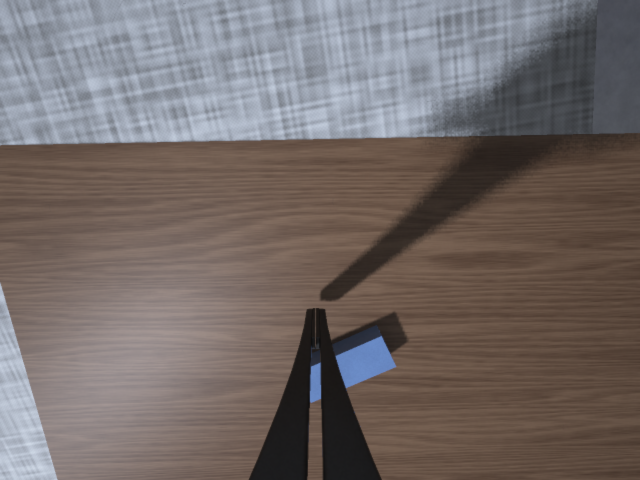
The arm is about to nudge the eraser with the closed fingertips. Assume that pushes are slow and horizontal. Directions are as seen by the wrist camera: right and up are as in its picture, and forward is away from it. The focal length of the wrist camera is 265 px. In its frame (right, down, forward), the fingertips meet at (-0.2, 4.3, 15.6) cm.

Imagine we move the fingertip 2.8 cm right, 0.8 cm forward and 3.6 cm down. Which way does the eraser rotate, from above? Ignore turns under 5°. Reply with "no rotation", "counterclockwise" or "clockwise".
clockwise
